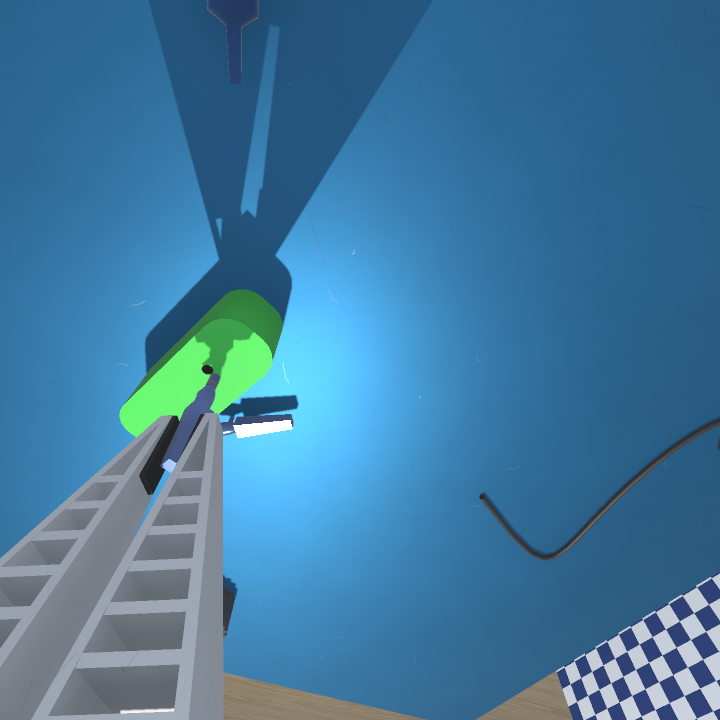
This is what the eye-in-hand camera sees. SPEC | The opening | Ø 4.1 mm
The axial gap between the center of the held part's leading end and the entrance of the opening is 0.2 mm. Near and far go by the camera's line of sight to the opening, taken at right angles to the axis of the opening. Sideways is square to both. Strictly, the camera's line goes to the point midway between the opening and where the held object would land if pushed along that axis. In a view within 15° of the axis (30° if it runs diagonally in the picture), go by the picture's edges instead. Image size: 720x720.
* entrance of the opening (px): (207, 369)
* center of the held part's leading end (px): (215, 377)
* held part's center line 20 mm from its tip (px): (199, 410)
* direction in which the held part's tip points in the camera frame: [-0.01, -0.54, 0.84]
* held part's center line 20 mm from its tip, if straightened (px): (199, 410)
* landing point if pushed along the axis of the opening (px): (215, 377)
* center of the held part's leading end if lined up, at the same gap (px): (207, 370)

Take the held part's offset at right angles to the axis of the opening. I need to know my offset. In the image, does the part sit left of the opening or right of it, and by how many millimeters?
Right of it, 3.8 mm

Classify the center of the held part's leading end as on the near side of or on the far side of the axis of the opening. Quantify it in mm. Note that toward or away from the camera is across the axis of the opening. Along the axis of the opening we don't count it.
1.6 mm to the far side
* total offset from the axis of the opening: 4.1 mm
